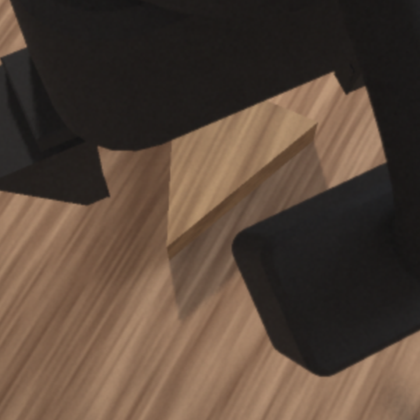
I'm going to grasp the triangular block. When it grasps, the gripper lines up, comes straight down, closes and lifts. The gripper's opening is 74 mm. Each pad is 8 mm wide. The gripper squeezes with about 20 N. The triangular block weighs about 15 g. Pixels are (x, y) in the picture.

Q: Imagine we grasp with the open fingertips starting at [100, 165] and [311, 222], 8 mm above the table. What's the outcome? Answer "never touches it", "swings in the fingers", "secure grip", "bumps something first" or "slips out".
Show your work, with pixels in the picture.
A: Way in: clear.
The fingers overlap it by 8 mm from their tips.
Width at the pads: 24 mm
Once gripped, the pads press on it about 25° from head-on.
Weight: about 15 g
Center of mass: [220, 150], 17 mm horizontally from the middle of where it's gripped
The pads can hold that.
Answer: secure grip
